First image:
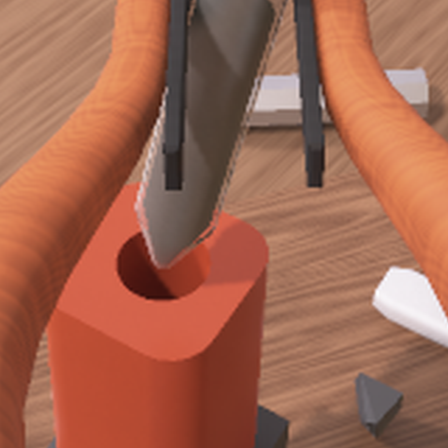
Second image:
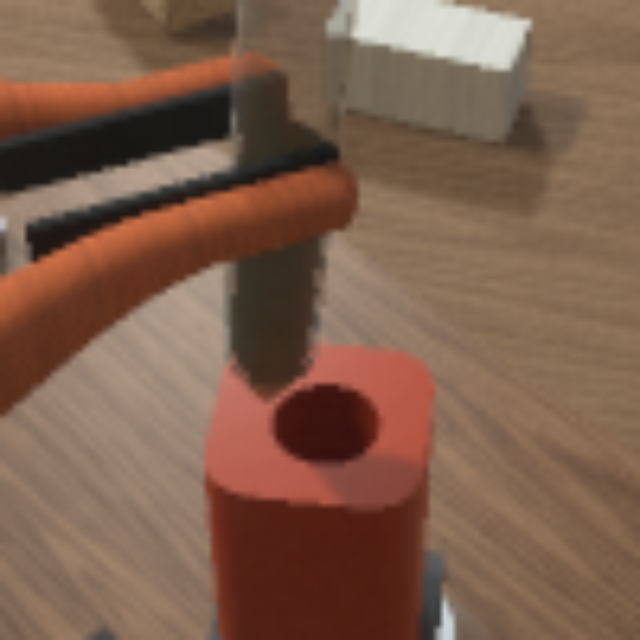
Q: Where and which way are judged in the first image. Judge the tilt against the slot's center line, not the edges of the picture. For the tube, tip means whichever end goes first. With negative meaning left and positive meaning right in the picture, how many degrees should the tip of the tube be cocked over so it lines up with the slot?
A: 11°

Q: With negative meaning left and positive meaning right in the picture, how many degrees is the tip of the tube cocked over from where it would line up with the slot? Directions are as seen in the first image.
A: -11°

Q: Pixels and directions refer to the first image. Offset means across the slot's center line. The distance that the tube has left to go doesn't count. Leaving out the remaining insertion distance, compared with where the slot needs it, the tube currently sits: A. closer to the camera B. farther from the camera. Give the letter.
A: A

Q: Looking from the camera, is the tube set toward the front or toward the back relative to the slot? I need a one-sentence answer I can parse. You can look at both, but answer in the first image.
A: It is set toward the front.
